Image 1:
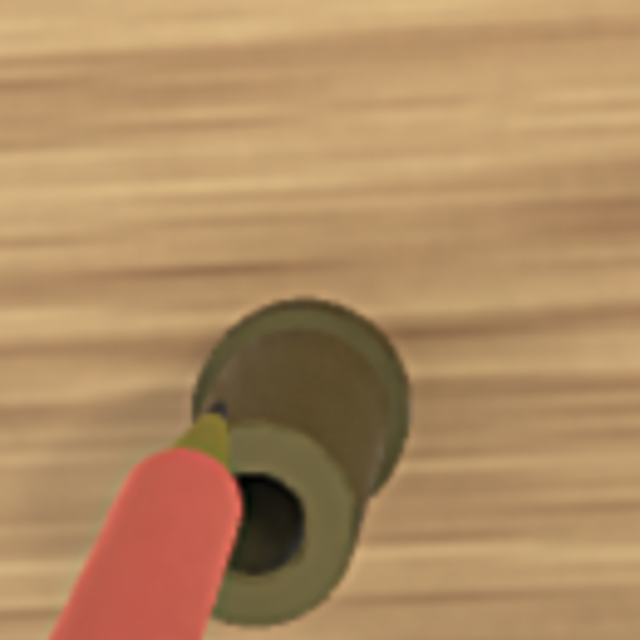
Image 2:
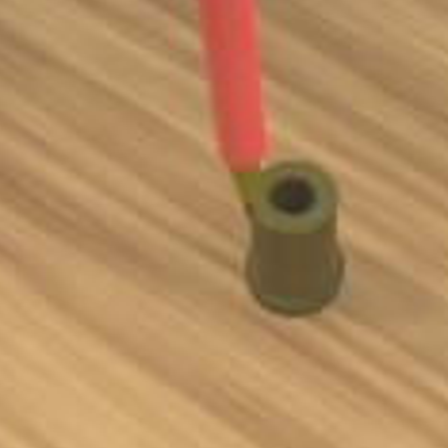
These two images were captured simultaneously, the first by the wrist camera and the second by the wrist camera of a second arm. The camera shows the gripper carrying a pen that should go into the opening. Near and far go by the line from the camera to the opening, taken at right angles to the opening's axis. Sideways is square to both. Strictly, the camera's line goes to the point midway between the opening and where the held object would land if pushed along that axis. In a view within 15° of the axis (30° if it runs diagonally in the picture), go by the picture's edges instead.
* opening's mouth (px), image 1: (252, 526)
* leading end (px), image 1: (220, 406)
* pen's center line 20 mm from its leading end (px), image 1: (181, 503)
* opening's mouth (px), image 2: (293, 195)
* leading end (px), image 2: (249, 215)
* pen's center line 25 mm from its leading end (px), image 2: (240, 133)
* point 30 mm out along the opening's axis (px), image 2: (291, 102)
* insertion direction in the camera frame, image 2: [0.01, 0.51, 0.86]
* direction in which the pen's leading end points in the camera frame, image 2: [0.04, 0.55, 0.83]
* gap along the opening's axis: 9 mm
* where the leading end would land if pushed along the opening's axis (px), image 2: (251, 241)
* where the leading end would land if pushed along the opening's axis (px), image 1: (239, 370)

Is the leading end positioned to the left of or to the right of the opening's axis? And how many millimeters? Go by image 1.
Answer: 7 mm left

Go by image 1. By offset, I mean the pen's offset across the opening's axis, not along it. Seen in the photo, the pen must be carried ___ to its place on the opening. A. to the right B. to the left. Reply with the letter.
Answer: A

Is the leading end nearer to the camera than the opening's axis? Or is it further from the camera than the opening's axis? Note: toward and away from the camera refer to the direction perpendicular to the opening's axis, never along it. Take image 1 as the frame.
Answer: nearer

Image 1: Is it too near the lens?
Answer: Yes

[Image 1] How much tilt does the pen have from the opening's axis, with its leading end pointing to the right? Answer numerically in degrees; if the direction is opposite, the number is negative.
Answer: -3

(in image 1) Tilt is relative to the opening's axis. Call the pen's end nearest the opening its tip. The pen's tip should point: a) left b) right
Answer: b
